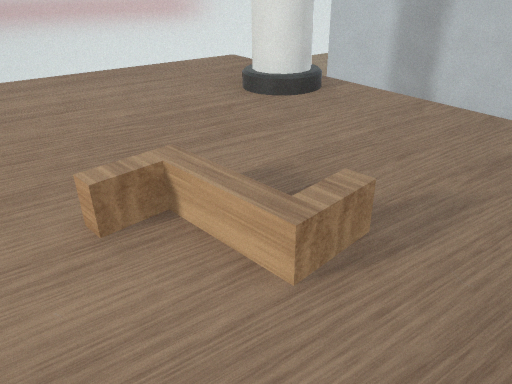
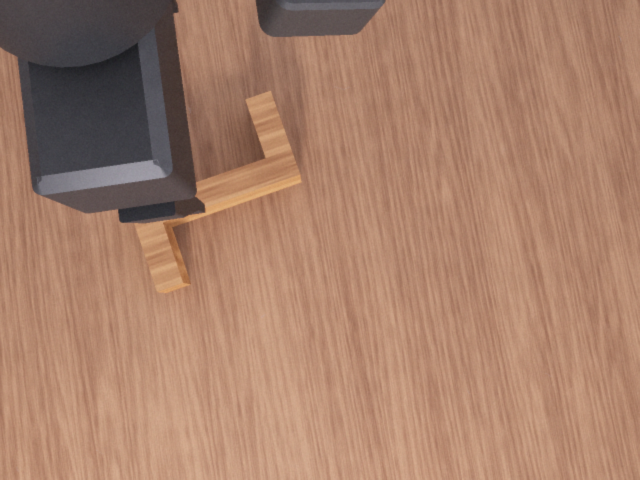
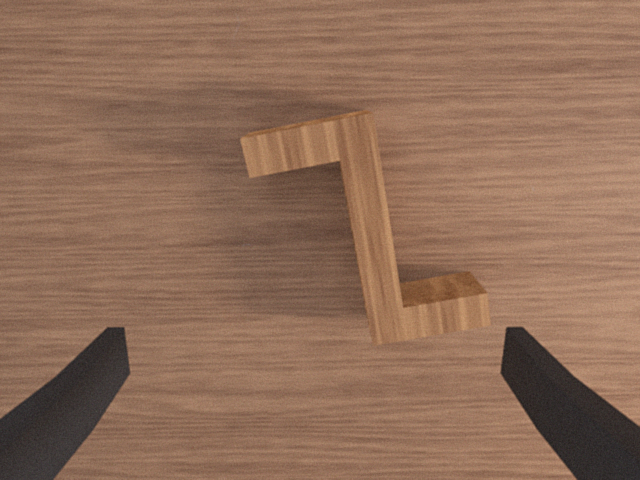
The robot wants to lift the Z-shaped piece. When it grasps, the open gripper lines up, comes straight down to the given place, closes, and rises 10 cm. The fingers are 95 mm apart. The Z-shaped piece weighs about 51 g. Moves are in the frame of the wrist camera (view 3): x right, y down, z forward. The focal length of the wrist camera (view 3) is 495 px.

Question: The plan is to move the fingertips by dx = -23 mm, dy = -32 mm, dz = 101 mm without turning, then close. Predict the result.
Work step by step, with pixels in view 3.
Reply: Open fingertips: (164, 230) and (372, 231)
Their height above the table: 17 mm
Way in: a finger hits the Z-shaped piece at (384, 222).
Answer: A finger hits the Z-shaped piece on the way in.

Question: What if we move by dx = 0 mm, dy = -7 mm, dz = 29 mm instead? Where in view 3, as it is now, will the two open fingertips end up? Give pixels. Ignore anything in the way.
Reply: (163, 308) and (468, 308)
